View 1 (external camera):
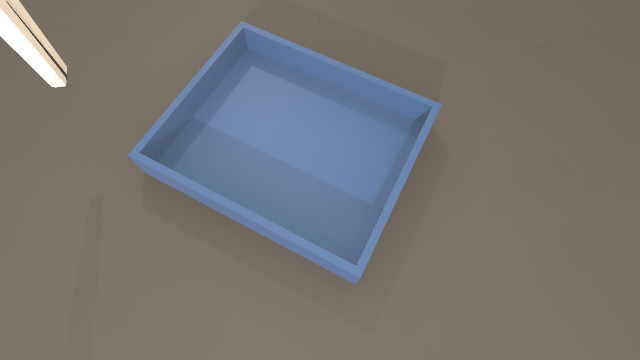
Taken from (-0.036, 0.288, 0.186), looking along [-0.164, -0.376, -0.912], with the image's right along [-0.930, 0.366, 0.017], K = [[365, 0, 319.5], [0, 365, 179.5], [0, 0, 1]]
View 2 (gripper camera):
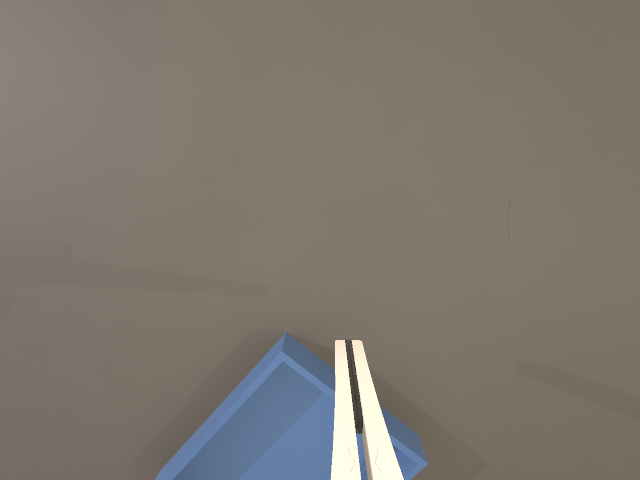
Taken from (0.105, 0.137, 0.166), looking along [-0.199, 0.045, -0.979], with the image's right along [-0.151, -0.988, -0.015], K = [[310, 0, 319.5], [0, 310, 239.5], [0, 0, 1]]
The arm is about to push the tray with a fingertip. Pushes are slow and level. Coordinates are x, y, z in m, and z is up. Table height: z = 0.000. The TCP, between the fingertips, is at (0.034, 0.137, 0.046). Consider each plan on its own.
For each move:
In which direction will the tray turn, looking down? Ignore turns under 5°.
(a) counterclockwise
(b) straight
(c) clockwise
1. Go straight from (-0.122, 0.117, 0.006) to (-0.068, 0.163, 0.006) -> a
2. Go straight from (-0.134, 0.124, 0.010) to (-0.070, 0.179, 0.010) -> b
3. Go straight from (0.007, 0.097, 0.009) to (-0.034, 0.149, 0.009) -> b
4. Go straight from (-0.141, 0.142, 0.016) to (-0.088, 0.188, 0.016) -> c
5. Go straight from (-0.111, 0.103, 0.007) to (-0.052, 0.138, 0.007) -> a
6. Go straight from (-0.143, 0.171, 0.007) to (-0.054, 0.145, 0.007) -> a
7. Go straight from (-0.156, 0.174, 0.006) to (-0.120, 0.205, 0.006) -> c
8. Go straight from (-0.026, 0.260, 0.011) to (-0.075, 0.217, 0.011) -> a
